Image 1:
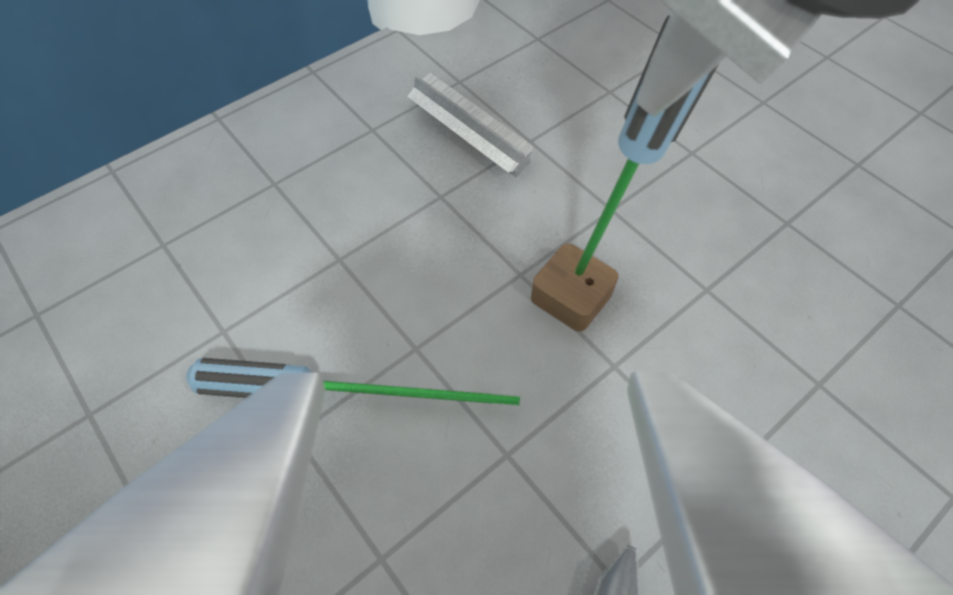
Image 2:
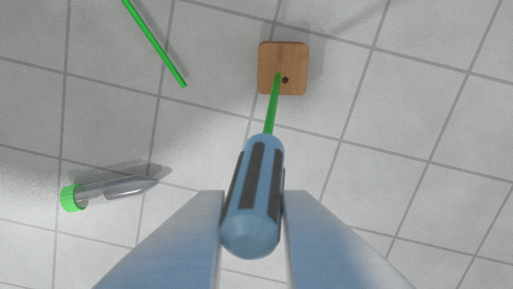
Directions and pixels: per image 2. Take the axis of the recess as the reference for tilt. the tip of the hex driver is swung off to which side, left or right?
right

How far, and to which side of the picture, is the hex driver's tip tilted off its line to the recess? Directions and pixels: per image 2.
4° to the right

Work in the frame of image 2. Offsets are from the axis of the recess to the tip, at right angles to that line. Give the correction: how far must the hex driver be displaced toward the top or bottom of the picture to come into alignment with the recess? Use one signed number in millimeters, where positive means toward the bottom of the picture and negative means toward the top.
+3.8 mm

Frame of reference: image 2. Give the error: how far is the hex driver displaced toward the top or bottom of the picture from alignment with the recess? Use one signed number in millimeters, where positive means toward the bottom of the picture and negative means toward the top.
-3.8 mm

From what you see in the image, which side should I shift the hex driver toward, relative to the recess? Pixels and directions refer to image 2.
The right

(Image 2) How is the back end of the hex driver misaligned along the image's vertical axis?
Tilted down
